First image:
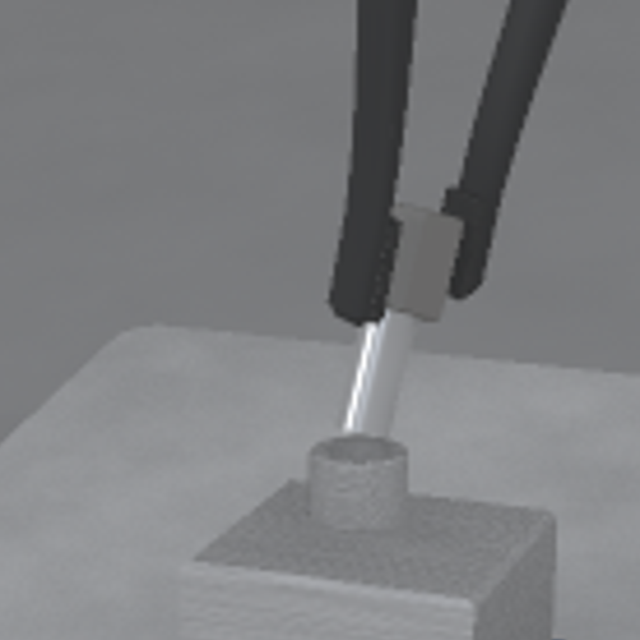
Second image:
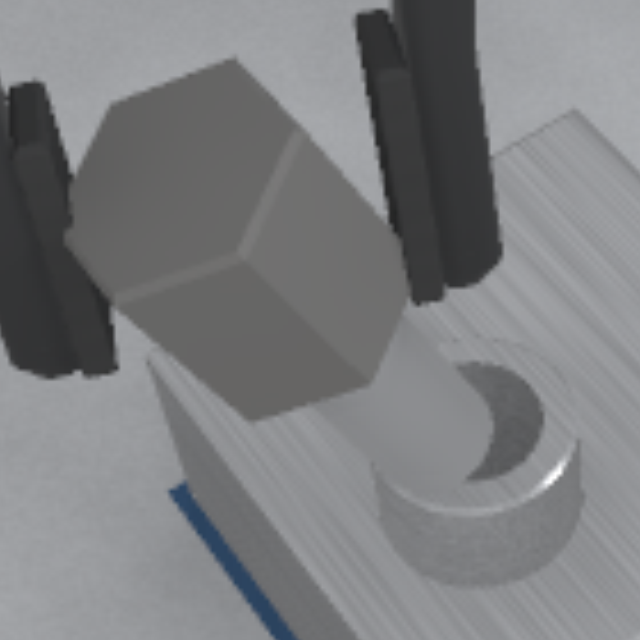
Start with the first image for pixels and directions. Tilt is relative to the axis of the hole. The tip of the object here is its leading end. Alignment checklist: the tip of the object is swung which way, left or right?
left
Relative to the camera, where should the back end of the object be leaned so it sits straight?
Toward the camera
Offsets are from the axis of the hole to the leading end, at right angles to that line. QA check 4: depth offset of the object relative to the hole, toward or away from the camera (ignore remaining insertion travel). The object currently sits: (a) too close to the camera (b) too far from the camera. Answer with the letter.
b
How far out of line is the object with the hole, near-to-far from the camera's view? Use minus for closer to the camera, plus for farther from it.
+3.5 mm
